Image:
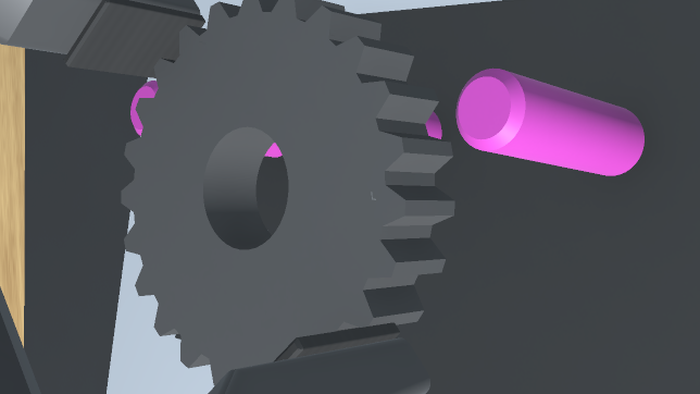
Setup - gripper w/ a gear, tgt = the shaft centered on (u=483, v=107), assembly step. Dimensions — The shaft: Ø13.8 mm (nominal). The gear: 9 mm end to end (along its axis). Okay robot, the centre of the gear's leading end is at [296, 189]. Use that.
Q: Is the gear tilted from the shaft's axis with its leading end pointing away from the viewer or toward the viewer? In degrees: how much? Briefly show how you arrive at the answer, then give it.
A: Leading end at [296, 189]
10 mm back along its center line: [238, 187]
If it were straight, that would be at [234, 181]
The difference has a component of 4.3 px toward the viewer
At about 5.53 px/mm, that's 4.3 / 5.53 = 0.8 mm
Its rear end leans asin(0.8 / 10) = 5° that way, so its leading end points away from the viewer
Final answer: Away, 5 degrees
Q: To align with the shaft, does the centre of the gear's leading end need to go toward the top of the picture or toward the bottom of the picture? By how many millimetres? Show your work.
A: Leading end at [296, 189], shaft at [483, 107]
Gap along the axis ≈ 44.0 mm
Pushed straight on, it lands at [498, 214]
Its miss has a component of 101.4 px toward the bottom of the picture
Scale that way ≈ 6.24 px/mm
Offset = 101.4 / 6.24 = 16.2 mm
Final answer: Up, 16.2 mm
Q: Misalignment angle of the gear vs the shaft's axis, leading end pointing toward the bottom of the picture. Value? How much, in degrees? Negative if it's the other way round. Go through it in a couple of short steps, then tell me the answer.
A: Leading end at [296, 189]
10 mm back along its center line: [238, 187]
If it were straight, that would be at [234, 181]
The difference has a component of 5.2 px toward the bottom of the picture
At about 8.62 px/mm, that's 5.2 / 8.62 = 0.6 mm
Its rear end leans asin(0.6 / 10) = 3° that way, so its leading end points toward the top of the picture
Final answer: -3
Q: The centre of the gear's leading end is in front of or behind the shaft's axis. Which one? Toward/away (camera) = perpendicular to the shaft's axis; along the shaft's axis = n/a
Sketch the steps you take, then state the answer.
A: Leading end at [296, 189], shaft at [483, 107]
Gap along the axis ≈ 44.0 mm
Pushed straight on, it lands at [498, 214]
Its miss has a component of 33.7 px toward the viewer
Scale that way ≈ 5.15 px/mm
Offset = 33.7 / 5.15 = 6.5 mm
Final answer: In front
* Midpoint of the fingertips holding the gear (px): [266, 185]
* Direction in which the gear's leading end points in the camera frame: [0.64, 0.09, 0.76]
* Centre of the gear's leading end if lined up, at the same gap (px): [286, 56]
